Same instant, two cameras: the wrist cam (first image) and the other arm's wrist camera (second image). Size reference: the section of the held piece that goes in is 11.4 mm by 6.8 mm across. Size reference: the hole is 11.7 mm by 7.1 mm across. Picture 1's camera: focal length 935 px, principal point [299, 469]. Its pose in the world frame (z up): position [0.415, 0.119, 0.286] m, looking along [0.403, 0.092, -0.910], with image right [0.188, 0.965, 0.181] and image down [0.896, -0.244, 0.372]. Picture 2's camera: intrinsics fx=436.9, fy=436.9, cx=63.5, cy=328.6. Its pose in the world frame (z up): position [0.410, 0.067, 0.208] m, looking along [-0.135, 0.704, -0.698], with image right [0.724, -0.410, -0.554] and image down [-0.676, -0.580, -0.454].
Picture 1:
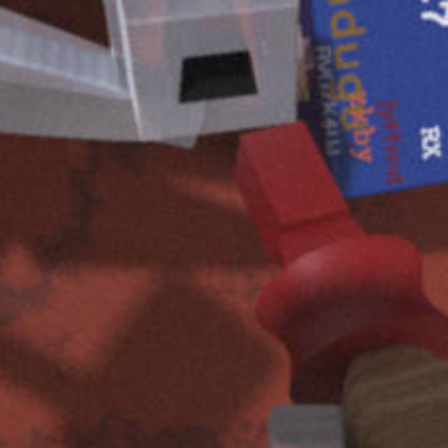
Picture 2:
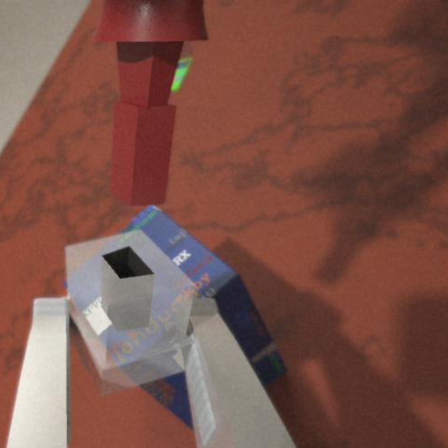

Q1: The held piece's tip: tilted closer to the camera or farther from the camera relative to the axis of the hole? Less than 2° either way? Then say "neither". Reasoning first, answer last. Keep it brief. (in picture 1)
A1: Tip at [270, 146]
30 mm back along its center line: [350, 310]
If it were straight, that would be at [324, 302]
The difference has a component of 16.9 px farther from the camera
At about 5.41 px/mm, that's 16.9 / 5.41 = 3.1 mm
Its back end leans asin(3.1 / 30) = 6° that way, so its tip points closer to the camera
Answer: closer
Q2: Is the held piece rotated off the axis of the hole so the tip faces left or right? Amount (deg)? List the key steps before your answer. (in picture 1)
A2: Tip at [270, 146]
30 mm back along its center line: [350, 310]
If it were straight, that would be at [324, 302]
The difference has a component of 22.6 px right
At about 8.2 px/mm, that's 22.6 / 8.2 = 2.8 mm
Its back end leans asin(2.8 / 30) = 5° that way, so its tip points left
Answer: 5° left
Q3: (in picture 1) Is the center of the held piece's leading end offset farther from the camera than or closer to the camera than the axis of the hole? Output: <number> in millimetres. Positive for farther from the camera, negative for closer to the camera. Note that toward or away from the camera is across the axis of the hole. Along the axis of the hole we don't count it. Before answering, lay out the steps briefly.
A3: Picture 1: tip at [270, 146], hole at [217, 77]
Picture 2: tip at [135, 198], hole at [126, 263]
Let g be the gap along the axis, d the offset away from picture 1's camera, and s the offset to the right in picture 1
s ≈ 4.0 mm
In picture 1 it looks 10.5 mm out along the axis: 0.57 g + 0.82 d - 0.02 s = 10.5
In picture 2 it looks 13.0 mm out along the axis: 0.83 g + 0.37 d + 0.41 s = 13.0
Solving: g = 11.5 mm, d = 4.9 mm
Answer: 4.9
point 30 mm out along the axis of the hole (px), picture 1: [262, 220]
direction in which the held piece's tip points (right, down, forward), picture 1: [-0.34, -0.83, 0.44]
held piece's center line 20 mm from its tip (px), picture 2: [144, 84]
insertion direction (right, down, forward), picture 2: [0.04, 0.74, 0.67]
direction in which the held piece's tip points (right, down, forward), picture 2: [0.01, 0.82, 0.57]
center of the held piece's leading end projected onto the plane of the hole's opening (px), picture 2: [131, 247]
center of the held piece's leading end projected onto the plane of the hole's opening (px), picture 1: [253, 96]
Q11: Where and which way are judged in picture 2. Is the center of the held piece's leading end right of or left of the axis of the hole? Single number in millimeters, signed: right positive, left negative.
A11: 1.0
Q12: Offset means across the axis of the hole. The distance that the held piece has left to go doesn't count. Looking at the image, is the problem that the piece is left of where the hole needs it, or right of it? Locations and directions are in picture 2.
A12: It's right of it.
